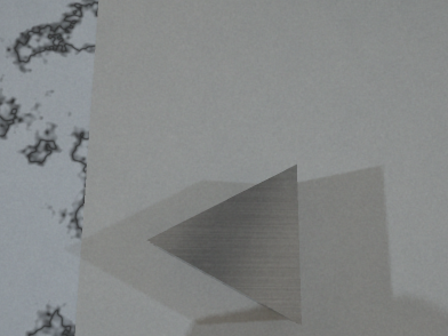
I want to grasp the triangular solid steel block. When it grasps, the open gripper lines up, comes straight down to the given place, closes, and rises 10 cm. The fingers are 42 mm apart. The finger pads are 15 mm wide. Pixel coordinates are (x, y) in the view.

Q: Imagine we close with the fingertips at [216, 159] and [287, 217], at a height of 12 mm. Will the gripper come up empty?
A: Yes.
